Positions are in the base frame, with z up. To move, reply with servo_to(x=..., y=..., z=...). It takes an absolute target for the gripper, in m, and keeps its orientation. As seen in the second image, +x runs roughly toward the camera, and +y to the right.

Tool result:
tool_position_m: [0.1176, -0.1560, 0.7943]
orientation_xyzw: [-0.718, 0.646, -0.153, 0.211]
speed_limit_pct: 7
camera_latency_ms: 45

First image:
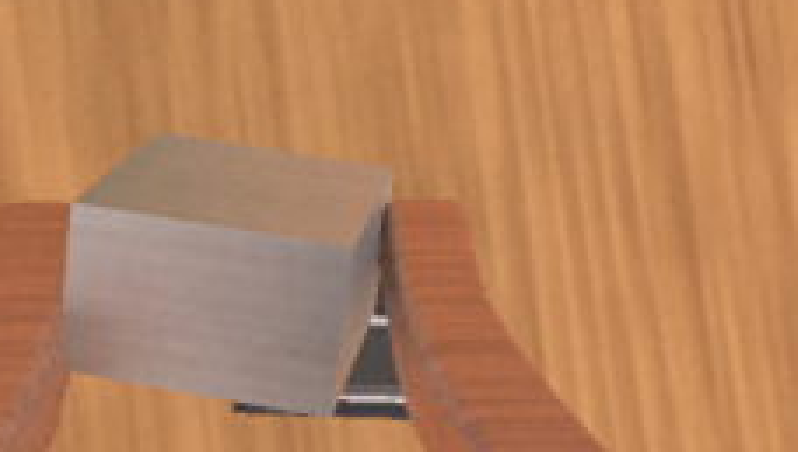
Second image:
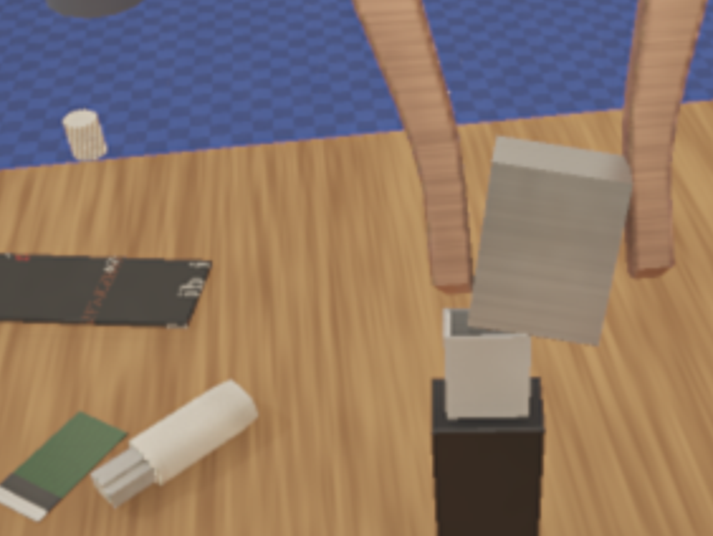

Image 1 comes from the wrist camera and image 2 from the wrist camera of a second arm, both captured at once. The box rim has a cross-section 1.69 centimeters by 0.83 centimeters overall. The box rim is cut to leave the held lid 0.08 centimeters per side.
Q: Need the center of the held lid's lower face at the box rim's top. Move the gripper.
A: servo_to(x=0.1050, y=-0.1649, z=0.7807)
